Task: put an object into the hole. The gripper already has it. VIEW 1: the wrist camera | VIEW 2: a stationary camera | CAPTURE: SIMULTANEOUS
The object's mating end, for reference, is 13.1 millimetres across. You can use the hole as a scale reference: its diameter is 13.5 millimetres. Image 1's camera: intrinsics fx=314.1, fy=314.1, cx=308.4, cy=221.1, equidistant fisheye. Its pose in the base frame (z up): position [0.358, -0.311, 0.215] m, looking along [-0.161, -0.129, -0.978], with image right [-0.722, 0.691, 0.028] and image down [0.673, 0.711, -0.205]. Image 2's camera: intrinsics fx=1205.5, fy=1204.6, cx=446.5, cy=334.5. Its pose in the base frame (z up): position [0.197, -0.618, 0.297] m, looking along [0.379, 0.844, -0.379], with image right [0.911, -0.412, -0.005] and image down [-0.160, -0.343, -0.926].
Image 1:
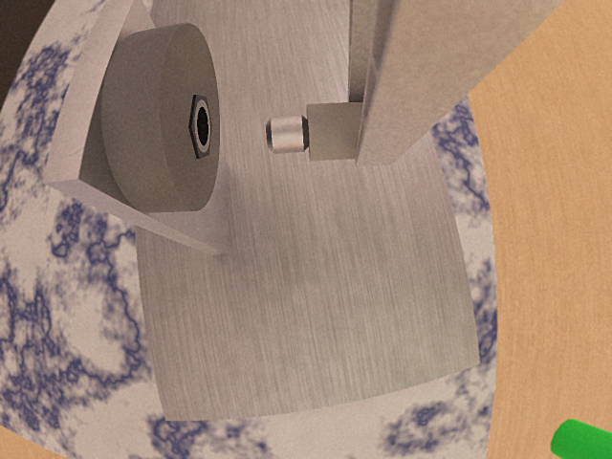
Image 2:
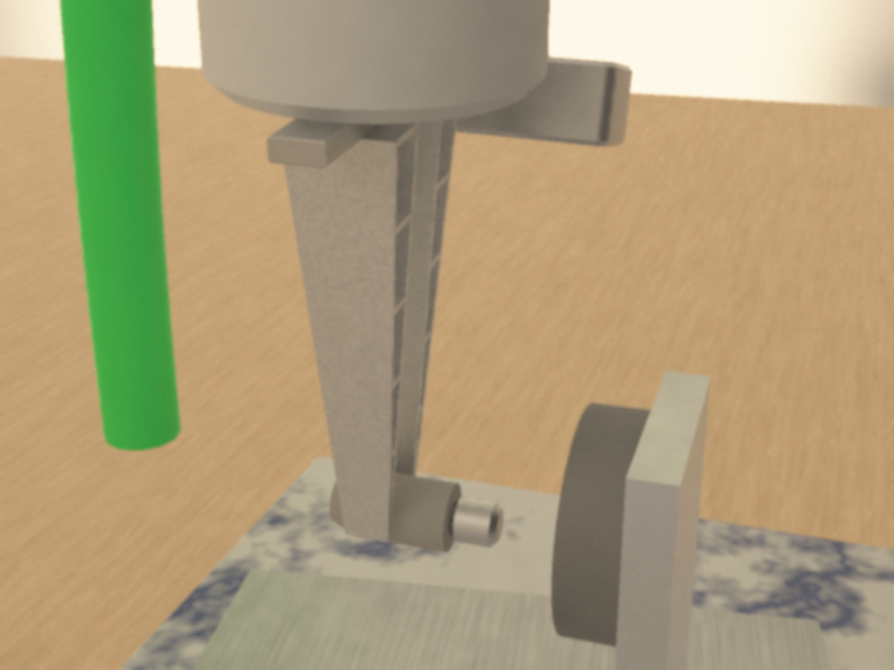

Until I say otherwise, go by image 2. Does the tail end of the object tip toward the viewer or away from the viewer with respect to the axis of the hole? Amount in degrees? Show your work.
Leading end at (500, 525)
30 mm back along its center line: (399, 508)
If it were straight, that would be at (400, 509)
The difference has a component of 1.5 px toward the viewer
At about 1.04 px/mm, that's 1.5 / 1.04 = 1.4 mm
Its tail end leans asin(1.4 / 30) = 3° that way, so its leading end points away from the viewer
Final answer: 3 degrees toward
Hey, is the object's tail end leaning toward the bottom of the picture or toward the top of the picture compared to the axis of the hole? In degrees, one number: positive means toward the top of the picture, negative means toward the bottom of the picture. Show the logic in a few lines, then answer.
Leading end at (500, 525)
30 mm back along its center line: (399, 508)
If it were straight, that would be at (400, 509)
The difference has a component of 0.9 px toward the top of the picture
At about 3.49 px/mm, that's 0.9 / 3.49 = 0.3 mm
Its tail end leans asin(0.3 / 30) = 1° that way, so its leading end points toward the bottom of the picture
Final answer: 1
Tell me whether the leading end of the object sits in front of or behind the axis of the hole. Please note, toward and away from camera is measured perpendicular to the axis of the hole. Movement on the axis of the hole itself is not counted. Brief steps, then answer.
Image 2: leading end at (500, 525), hole at (574, 524)
Image 1: leading end at (267, 135), hole at (203, 126)
Let g be the gap along the axis, d the offset away from image 2's camera, and s the offset downward in image 2
s ≈ 3.7 mm
In image 2 it looks 20.7 mm out along the axis: 0.99 g - 0.16 d = 20.7
In image 1 it looks 4.7 mm across the axis (down is positive): 1.0 d - 0.03 s = 4.7
Solving: g = 21.7 mm, d = 4.8 mm
Final answer: Behind
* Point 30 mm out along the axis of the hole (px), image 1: (291, 121)
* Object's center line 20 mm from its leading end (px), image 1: (325, 131)
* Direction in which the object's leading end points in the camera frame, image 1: [-1.00, 0.07, -0.01]
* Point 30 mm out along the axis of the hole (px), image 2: (469, 507)
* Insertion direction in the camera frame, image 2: [0.95, 0.11, -0.28]
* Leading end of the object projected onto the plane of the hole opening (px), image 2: (575, 537)
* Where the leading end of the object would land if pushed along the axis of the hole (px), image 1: (206, 139)
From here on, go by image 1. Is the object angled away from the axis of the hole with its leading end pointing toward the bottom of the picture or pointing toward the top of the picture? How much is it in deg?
3 degrees down
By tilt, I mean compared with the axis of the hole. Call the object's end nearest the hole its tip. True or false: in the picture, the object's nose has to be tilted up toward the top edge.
True
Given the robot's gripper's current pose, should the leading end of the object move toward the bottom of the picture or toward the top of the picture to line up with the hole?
Up
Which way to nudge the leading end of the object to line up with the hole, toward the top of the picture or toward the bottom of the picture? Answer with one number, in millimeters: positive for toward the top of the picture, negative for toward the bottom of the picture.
4.6
